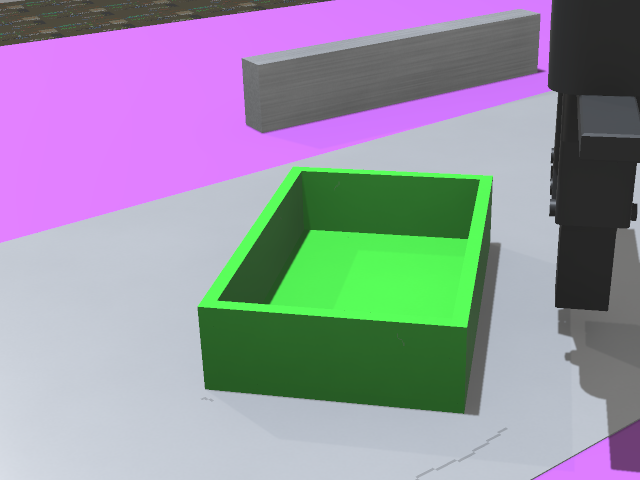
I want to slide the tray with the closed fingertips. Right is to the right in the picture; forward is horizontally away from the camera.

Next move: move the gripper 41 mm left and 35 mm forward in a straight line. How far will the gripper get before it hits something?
About 25 mm
